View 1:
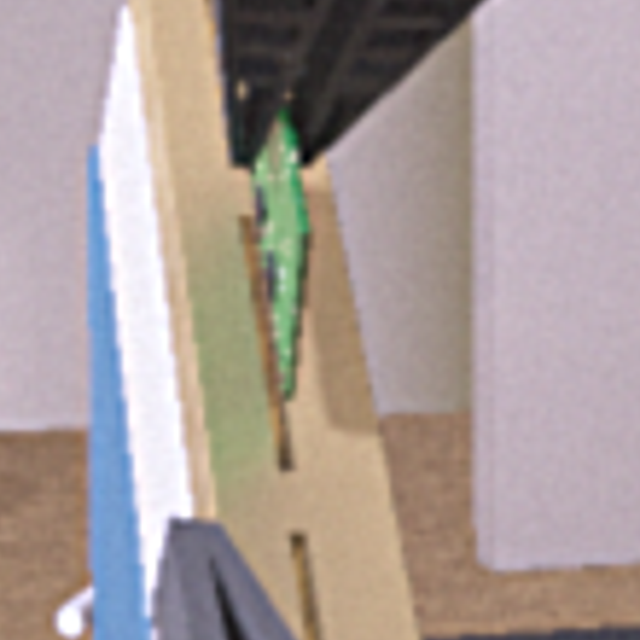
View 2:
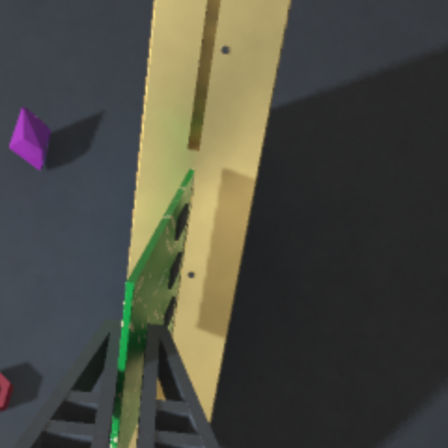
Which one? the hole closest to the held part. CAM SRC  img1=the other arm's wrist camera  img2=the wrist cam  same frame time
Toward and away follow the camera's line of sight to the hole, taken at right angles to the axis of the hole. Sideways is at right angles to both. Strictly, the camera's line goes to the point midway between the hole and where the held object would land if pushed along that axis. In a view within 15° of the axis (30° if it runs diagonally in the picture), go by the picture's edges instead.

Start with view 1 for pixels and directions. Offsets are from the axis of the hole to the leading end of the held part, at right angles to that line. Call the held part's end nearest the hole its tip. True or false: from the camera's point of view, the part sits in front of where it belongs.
False
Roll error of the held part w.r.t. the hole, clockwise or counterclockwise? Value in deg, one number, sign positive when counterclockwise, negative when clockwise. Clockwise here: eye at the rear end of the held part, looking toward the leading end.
0
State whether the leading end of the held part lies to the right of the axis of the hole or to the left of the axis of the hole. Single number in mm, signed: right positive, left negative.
-3.4
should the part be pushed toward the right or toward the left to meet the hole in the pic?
toward the right
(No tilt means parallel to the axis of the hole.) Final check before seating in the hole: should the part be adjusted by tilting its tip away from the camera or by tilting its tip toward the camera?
It should be adjusted by tilting its tip 3° toward the camera.
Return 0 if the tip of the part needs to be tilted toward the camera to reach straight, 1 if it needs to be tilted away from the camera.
0
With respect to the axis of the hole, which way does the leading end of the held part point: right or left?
right
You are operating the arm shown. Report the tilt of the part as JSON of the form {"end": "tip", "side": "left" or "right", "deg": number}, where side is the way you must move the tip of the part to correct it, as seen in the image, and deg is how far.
{"end": "tip", "side": "left", "deg": 7}
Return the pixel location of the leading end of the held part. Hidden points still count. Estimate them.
[269, 273]
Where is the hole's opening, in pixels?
[266, 337]
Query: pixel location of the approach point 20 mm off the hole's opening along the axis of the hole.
[285, 282]
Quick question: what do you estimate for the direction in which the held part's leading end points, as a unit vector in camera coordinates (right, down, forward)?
[0.12, 0.56, 0.82]
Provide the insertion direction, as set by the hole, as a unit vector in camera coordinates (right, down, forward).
[-0.02, 0.57, 0.82]
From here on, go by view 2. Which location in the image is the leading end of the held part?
[180, 256]
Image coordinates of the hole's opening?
[176, 272]
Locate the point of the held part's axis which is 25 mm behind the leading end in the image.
[158, 306]
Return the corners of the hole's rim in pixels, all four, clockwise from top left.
[182, 187], [193, 188], [171, 346], [160, 345]
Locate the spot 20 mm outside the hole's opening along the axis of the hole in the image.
[169, 312]
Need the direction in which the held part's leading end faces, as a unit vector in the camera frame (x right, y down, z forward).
[0.24, -0.42, 0.88]
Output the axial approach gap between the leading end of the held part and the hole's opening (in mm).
7.2
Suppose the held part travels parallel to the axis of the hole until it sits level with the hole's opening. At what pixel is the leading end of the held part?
[182, 243]
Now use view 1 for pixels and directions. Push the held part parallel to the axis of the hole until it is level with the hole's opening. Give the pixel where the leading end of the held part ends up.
[262, 292]
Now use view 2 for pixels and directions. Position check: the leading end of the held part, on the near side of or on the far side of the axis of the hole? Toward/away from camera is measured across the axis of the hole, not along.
near side
